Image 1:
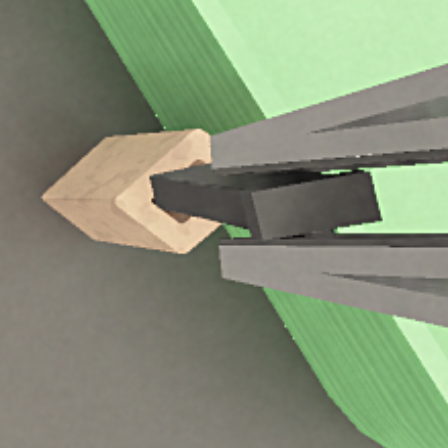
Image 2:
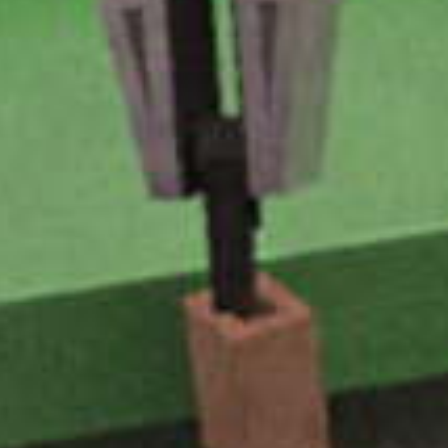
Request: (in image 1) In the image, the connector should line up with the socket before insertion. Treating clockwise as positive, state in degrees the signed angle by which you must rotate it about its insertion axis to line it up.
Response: -33°
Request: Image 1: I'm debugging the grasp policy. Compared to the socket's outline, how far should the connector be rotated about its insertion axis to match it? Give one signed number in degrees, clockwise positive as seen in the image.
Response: -33°
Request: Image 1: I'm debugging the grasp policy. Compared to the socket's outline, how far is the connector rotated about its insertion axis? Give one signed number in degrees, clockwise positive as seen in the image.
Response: 33°
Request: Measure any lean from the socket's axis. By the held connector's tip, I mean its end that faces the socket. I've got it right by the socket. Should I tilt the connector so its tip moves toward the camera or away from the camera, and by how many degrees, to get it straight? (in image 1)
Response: Tip toward the camera, 5°
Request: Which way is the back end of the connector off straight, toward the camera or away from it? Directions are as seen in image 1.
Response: Toward the camera, by 5°.
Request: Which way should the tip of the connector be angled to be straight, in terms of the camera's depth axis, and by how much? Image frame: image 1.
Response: Toward the camera, 5°
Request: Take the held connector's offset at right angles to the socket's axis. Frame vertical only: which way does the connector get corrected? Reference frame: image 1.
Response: Toward the bottom
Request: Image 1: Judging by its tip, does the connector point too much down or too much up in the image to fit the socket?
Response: up
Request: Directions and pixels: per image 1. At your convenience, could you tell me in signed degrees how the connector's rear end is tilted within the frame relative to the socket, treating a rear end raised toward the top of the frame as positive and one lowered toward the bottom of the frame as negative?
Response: -5°
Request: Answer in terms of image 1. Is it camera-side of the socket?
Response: Yes.
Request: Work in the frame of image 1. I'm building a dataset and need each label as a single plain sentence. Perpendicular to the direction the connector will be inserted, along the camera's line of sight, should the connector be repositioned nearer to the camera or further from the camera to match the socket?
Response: It should be repositioned further from the camera.
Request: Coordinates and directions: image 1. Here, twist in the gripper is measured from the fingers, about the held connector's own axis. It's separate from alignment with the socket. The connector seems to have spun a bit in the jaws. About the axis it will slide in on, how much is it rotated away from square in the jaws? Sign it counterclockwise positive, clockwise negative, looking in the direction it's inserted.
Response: 11°
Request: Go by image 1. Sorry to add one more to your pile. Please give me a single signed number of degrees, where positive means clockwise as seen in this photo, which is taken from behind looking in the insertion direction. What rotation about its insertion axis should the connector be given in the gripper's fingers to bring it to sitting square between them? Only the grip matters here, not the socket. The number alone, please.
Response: 11
